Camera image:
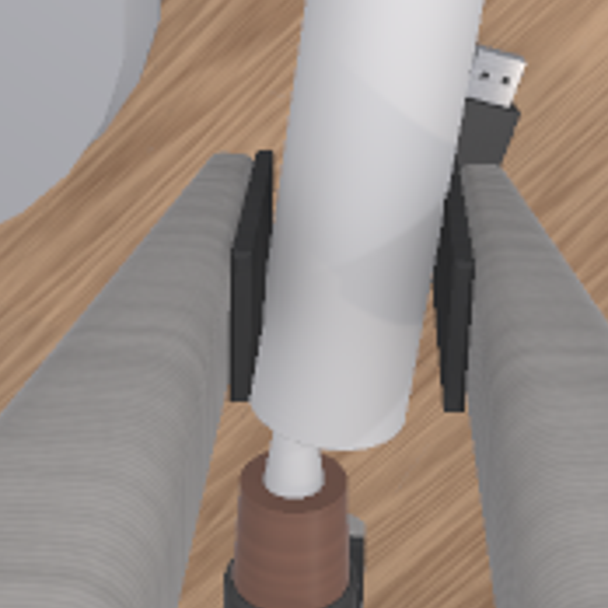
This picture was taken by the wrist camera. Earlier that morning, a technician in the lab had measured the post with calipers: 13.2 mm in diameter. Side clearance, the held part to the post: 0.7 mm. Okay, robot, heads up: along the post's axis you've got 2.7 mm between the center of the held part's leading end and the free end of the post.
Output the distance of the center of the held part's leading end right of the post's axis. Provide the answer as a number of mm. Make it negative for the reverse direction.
3.3

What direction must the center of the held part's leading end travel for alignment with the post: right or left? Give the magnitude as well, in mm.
left, 3.3 mm

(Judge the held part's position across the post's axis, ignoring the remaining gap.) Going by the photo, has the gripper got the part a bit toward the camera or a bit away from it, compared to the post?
A bit toward the camera, 2.4 mm.

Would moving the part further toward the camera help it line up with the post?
No

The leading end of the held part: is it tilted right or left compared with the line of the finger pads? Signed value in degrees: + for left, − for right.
6

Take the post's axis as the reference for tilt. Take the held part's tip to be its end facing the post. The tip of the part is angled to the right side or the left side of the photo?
It is angled to the left side.

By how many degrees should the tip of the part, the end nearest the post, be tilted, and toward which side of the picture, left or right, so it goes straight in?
6° to the right

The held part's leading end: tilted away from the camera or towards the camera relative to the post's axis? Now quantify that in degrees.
0 deg
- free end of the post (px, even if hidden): (295, 414)
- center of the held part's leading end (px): (326, 405)
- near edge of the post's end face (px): (295, 424)
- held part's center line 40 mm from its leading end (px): (387, 43)
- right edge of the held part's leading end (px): (404, 415)
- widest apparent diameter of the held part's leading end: 157 px
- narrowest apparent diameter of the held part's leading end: 85 px
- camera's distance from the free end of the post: 13.9 cm
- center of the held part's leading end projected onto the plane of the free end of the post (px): (326, 427)
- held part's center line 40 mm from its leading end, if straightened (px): (340, 39)
